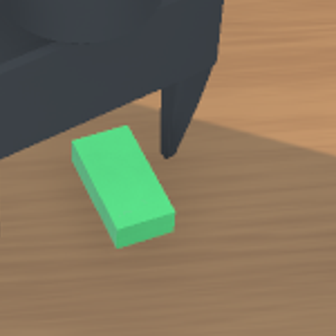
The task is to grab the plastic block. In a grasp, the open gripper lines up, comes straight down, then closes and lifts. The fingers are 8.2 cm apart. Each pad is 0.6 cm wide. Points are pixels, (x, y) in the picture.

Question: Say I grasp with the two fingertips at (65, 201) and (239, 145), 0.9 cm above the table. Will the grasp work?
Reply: Yes.
